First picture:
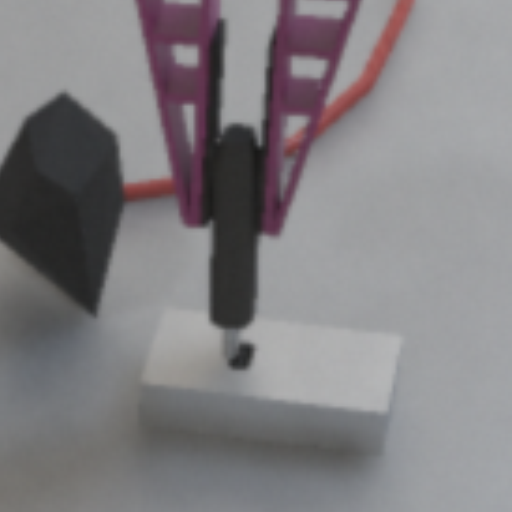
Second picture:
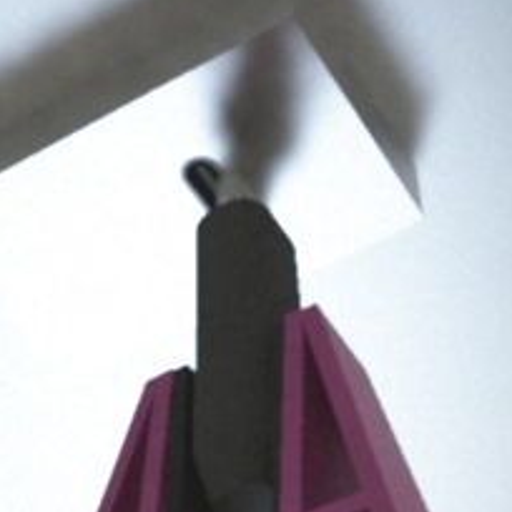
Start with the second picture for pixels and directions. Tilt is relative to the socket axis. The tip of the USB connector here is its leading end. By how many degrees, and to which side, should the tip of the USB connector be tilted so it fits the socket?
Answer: 2° to the right
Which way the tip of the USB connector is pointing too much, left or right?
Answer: It points too much to the left.
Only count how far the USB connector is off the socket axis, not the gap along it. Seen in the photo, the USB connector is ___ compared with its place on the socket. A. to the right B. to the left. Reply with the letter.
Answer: A
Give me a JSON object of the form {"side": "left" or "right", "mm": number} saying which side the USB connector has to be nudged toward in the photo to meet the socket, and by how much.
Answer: {"side": "left", "mm": 3}
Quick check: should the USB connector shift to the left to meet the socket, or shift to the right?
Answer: It should shift to the left.
